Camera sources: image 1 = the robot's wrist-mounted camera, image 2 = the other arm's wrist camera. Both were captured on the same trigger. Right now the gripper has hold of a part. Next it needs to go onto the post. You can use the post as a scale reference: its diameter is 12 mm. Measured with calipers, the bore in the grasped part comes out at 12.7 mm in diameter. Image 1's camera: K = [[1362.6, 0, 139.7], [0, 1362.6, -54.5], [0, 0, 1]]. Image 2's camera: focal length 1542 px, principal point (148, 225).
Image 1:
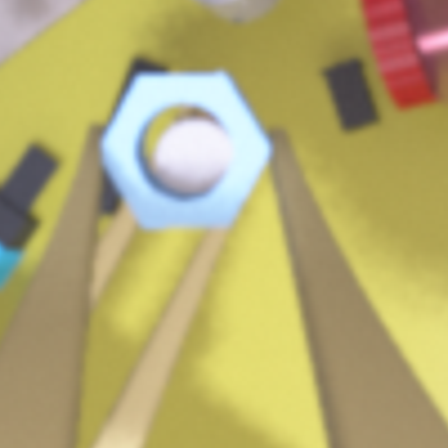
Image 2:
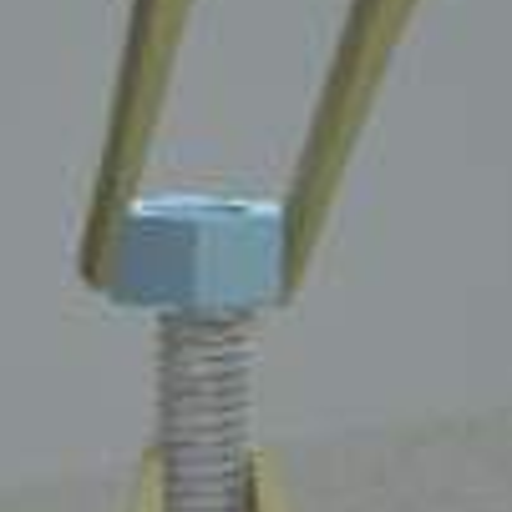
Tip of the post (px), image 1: (196, 162)
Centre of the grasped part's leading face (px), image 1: (191, 145)
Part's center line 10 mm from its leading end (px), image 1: (183, 151)
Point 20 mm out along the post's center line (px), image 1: (181, 169)
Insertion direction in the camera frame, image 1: [0.13, 0.12, 0.98]
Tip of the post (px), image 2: (206, 308)
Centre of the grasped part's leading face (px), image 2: (192, 295)
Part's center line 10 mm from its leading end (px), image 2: (194, 209)
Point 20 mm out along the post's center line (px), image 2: (208, 134)
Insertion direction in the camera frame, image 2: [-0.01, 1.00, 0.08]
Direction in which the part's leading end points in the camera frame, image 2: [-0.02, 0.99, 0.12]
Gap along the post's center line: 1.2 mm
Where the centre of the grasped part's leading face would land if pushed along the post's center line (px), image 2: (192, 305)
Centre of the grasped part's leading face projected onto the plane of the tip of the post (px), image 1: (192, 145)

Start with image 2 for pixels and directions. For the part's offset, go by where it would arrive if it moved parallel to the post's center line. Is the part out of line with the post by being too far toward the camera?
No

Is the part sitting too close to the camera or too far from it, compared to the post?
Too far

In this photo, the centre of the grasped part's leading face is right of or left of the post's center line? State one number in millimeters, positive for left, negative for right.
+1.6

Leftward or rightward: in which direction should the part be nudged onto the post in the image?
Rightward

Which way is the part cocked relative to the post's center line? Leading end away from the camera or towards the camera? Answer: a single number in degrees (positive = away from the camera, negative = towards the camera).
+2
